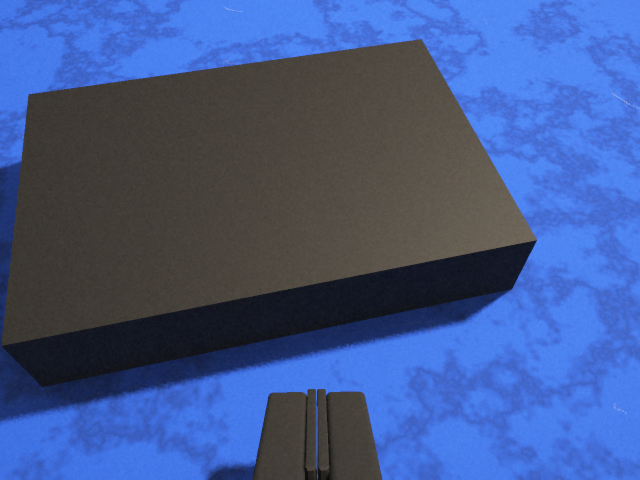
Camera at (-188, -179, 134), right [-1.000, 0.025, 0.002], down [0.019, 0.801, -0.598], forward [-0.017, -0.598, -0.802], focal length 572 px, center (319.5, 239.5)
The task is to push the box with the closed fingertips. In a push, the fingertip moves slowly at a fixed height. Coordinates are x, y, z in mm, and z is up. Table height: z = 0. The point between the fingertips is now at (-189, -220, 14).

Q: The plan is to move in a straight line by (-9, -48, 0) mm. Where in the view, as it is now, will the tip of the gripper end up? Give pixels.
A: (347, 243)

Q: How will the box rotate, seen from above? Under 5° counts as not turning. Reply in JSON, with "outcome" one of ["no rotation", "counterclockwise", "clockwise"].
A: {"outcome": "counterclockwise"}

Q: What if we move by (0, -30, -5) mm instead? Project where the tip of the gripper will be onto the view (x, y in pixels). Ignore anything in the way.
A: (314, 314)

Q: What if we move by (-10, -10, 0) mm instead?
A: (360, 382)
